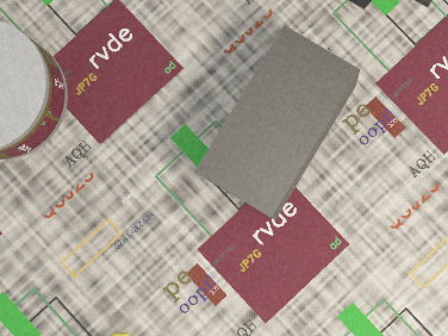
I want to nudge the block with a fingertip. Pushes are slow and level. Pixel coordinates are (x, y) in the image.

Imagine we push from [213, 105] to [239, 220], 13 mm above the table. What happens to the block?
It slides, and turns counterclockwise by about 30° (seen from above).
